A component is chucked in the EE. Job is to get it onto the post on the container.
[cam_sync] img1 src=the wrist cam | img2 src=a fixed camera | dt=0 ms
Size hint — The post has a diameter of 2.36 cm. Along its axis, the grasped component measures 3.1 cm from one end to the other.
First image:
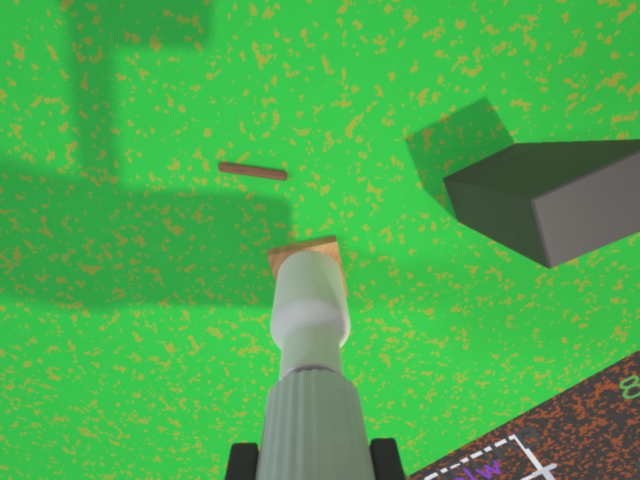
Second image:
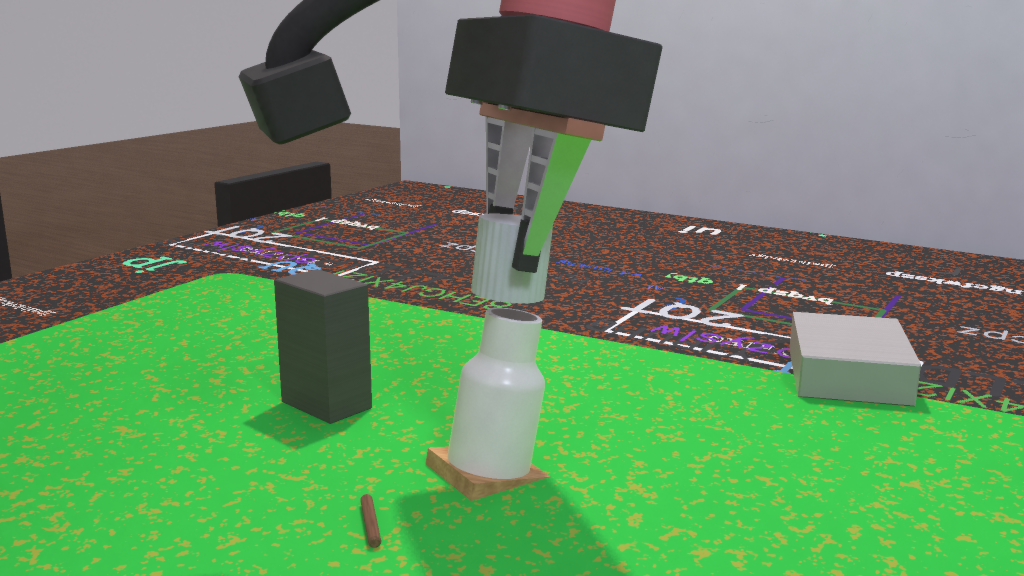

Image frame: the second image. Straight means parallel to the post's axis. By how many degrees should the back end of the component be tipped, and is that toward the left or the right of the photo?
3°, toward the right.

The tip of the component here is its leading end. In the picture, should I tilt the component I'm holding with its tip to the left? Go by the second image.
Yes

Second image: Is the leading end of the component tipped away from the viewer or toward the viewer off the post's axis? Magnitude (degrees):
1° away

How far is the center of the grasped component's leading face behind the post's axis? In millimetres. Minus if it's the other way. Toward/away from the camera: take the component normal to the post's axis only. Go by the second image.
-1

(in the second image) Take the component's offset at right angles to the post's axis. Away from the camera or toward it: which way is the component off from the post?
toward
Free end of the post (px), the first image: [311, 386]
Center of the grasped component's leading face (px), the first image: [313, 402]
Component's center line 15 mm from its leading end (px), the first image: [314, 454]
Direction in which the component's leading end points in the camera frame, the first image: [-0.04, -0.43, 0.90]
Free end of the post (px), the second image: [514, 314]
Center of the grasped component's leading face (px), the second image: [507, 294]
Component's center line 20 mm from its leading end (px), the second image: [513, 246]
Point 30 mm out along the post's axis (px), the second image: [526, 243]
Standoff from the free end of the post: 8 mm
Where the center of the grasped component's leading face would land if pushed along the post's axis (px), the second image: [504, 313]
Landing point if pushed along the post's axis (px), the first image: [312, 378]
